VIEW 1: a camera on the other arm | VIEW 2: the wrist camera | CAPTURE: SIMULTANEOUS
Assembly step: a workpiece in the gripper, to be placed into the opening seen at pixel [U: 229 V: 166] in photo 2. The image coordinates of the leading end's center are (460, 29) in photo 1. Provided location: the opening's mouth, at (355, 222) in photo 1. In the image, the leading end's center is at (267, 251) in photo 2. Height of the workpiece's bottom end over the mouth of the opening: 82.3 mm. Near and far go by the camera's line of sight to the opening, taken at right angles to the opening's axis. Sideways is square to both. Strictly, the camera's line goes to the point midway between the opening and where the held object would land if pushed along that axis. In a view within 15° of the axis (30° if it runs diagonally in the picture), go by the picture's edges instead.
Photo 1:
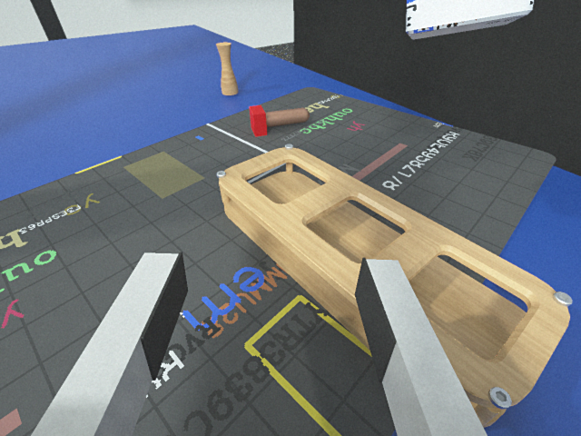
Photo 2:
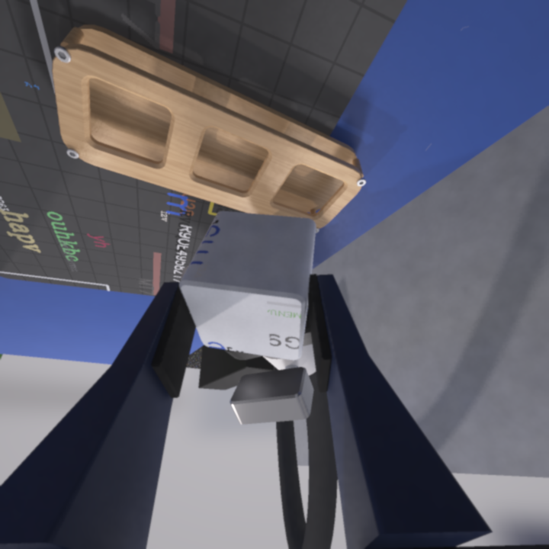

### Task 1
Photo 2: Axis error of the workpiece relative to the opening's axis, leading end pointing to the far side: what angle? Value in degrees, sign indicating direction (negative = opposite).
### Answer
11

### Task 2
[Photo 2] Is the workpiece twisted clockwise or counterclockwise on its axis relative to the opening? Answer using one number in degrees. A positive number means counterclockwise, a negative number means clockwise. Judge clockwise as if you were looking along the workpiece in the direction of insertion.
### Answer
29

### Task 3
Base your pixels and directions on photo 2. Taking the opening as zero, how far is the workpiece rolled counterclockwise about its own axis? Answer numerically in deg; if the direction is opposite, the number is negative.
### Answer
29

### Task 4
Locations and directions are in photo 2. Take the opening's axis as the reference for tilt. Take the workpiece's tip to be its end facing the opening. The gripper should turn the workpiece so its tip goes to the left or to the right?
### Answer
So the tip goes to the left.

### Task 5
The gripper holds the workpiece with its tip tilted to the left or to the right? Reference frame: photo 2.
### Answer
The tip is tilted to the right.

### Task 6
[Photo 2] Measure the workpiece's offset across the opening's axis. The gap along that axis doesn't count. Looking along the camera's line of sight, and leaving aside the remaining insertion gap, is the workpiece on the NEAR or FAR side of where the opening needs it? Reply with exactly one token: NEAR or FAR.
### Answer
NEAR

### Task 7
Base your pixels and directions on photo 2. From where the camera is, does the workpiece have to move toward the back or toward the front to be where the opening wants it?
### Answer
back

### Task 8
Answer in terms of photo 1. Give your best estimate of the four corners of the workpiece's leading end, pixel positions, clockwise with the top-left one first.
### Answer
(408, 34), (529, 13), (506, 24), (412, 39)

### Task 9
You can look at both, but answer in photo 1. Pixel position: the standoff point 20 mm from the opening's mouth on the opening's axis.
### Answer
(361, 190)

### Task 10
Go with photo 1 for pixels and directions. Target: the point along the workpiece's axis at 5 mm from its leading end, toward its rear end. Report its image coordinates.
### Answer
(461, 13)

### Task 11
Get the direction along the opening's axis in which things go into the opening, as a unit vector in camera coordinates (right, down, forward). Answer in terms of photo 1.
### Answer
[0.02, 0.76, 0.65]

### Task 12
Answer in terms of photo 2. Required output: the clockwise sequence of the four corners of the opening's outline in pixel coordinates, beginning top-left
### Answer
(207, 126), (271, 153), (246, 196), (190, 178)

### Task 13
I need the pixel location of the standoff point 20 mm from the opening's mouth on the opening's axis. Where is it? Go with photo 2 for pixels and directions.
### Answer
(227, 189)

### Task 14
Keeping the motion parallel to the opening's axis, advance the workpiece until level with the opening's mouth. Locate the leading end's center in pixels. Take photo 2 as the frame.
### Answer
(265, 126)

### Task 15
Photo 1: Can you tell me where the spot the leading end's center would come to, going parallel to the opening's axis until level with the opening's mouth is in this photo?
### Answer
(408, 204)
